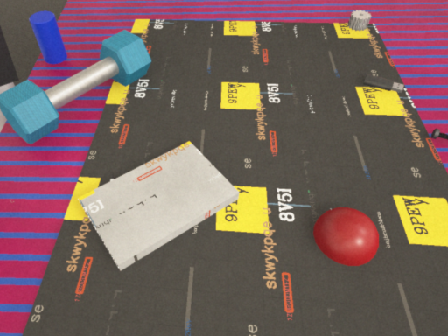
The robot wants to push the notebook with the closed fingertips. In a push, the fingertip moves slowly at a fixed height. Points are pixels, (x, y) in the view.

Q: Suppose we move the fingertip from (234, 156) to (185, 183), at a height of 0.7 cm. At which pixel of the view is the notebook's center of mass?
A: (159, 198)

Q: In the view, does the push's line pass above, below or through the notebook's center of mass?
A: Through it

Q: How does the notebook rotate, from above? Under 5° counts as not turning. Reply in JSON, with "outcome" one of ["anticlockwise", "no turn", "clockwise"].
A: {"outcome": "no turn"}
